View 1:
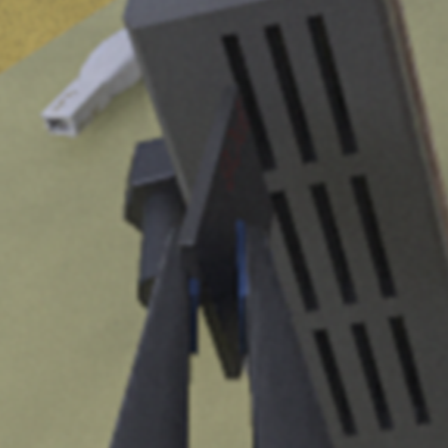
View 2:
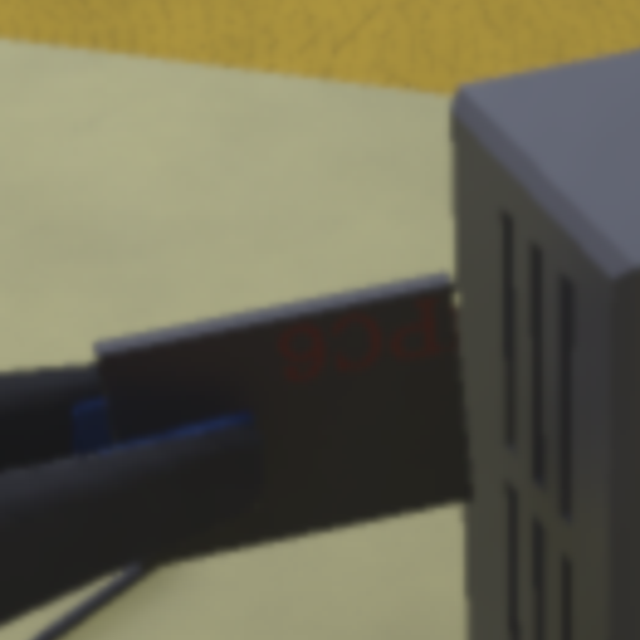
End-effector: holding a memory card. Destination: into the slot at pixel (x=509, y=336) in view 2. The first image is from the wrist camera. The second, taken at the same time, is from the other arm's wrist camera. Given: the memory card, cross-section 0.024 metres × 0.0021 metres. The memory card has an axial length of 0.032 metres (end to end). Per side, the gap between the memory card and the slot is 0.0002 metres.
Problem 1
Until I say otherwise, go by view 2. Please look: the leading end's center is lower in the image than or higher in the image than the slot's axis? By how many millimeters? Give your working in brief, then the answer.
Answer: Leading end at (461, 389), slot at (509, 336)
Gap along the axis ≈ 4.3 mm
Pushed straight in, it lands at (505, 379)
Its miss has a component of 40.7 px toward the bottom of the picture
Scale that way ≈ 11.07 px/mm
Offset = 40.7 / 11.07 = 3.7 mm
=> 3.7 mm lower

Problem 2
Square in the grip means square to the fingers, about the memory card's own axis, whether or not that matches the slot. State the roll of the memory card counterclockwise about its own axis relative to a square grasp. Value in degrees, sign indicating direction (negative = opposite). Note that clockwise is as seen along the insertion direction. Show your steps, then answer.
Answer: Across its leading end, its midline runs from (451, 276) to (472, 494)
Square in the fingers, that would run from (458, 295) to (464, 475)
So it's rolled about 14° counterclockwise
=> +14

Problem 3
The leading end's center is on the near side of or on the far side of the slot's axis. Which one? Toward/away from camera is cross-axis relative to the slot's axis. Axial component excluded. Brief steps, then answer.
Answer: View 2: leading end at (461, 389), slot at (509, 336)
View 1: leading end at (250, 150), slot at (250, 104)
Let g be the gap along the axis, d the offset away from view 2's camera, and s the offset downward in view 2
s ≈ 3.7 mm
In view 2 it looks 5.3 mm out along the axis: 0.94 g + 0.33 d = 5.3
In view 1 it looks 0.4 mm across the axis (right is positive): -0.64 d + 0.77 s = 0.4
Solving: g = 4.3 mm, d = 3.8 mm
=> Far side

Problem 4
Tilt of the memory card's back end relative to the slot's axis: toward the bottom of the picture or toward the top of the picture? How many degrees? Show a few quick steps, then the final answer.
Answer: Leading end at (461, 389)
10 mm back along its center line: (355, 411)
If it were straight, that would be at (359, 413)
The difference has a component of 2.8 px toward the top of the picture
At about 11.1 px/mm, that's 2.8 / 11.1 = 0.3 mm
Its back end leans asin(0.3 / 10) = 2° that way, so its leading end points toward the bottom of the picture
=> 2° up

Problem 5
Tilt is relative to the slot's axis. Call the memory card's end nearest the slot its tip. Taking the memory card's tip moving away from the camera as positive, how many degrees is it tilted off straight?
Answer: -9°

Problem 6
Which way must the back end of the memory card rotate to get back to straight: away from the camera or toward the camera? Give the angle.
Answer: Toward the camera, 9°
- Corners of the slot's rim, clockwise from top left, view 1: (219, 35), (237, 32), (278, 169), (262, 172)
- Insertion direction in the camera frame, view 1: [0.05, -0.43, 0.90]
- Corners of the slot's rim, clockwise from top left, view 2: (501, 207), (513, 219), (516, 458), (505, 444)
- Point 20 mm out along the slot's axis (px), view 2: (299, 384)
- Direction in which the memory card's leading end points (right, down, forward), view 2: [0.97, -0.21, 0.10]
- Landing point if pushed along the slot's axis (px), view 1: (251, 134)

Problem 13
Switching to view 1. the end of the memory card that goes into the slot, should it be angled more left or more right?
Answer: left

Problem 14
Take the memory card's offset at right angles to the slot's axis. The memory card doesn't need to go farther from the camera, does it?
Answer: No, it doesn't.

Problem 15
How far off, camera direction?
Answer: 5.2 mm too far from the camera.
